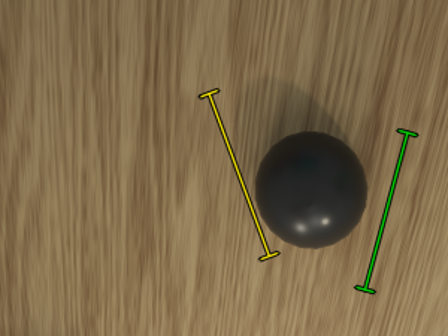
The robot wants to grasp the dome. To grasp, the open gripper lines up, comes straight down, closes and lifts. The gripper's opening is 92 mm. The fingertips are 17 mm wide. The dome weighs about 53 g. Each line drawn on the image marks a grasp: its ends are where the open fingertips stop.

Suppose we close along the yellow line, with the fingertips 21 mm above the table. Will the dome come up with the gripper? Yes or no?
No
